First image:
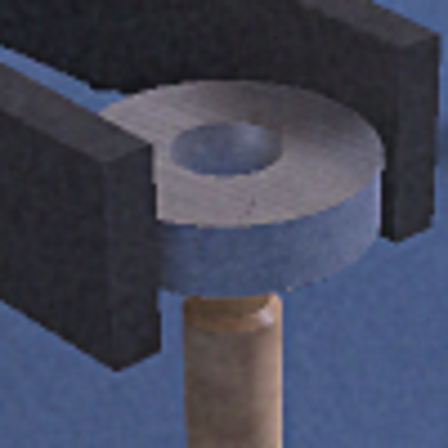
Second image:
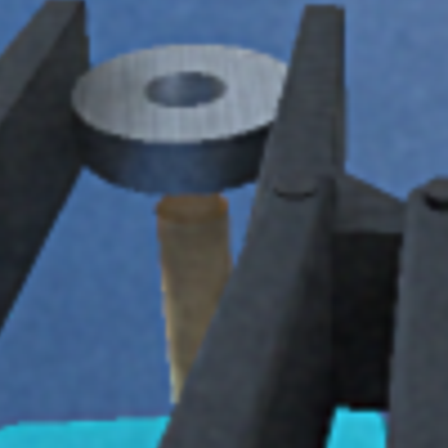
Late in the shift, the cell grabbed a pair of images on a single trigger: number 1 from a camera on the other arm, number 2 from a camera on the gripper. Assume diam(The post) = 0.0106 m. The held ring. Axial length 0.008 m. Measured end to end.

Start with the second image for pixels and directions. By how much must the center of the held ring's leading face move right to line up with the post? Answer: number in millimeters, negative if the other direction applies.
-0.1
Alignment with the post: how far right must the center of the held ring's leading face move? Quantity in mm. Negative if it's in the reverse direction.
-0.1
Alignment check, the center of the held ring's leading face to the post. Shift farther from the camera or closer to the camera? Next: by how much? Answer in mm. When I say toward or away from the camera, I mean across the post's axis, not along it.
Farther, 0.4 mm
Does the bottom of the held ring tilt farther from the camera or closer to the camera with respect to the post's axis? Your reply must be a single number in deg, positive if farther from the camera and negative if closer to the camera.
0
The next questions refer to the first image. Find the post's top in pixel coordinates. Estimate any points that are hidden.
[231, 296]
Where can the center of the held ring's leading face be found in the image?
[226, 218]
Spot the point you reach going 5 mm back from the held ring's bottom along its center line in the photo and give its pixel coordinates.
[226, 175]
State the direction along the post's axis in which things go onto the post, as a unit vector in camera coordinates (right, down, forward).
[0.00, 0.79, 0.62]
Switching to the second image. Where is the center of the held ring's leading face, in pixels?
[188, 141]
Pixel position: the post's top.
[191, 199]
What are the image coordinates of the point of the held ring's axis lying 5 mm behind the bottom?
[186, 109]
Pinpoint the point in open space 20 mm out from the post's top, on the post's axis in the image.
[183, 72]
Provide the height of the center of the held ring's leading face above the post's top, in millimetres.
9.5 mm
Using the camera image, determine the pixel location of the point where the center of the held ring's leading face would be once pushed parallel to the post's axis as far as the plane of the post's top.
[192, 200]
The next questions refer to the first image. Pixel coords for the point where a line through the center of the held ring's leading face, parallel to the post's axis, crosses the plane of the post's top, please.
[227, 296]
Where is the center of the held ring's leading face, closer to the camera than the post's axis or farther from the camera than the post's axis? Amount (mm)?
Farther, 0.1 mm
